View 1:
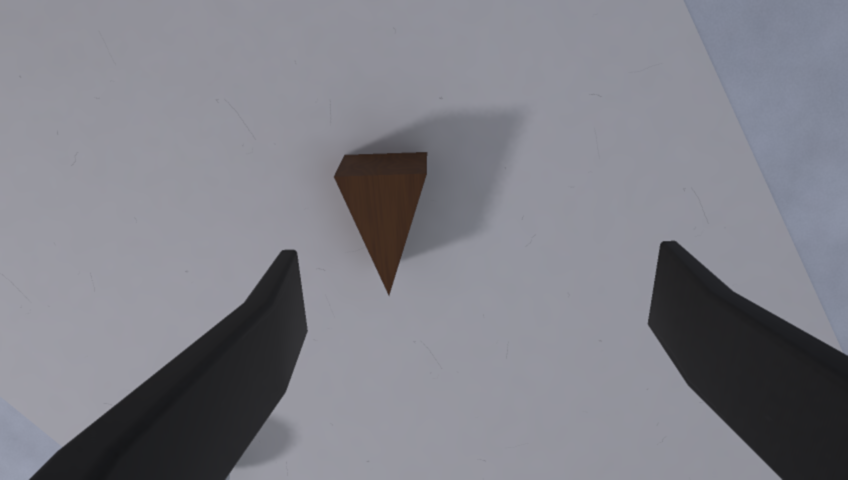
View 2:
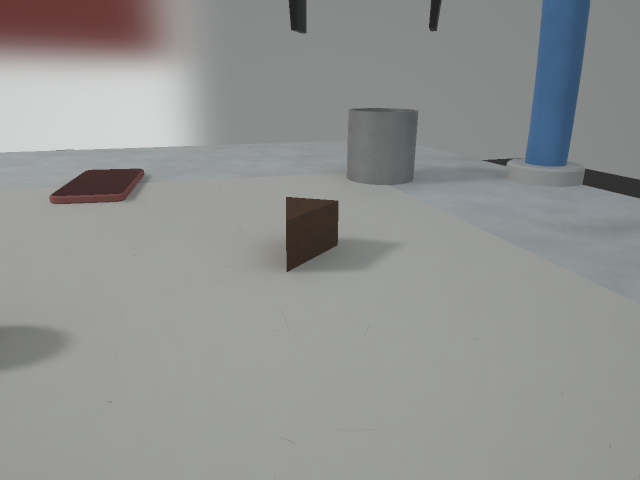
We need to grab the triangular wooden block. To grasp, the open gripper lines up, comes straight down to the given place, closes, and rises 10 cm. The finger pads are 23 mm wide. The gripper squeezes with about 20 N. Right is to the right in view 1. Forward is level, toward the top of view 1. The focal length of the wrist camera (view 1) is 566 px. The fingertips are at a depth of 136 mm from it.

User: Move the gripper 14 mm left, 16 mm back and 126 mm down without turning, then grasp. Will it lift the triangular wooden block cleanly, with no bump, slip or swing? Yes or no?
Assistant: Yes
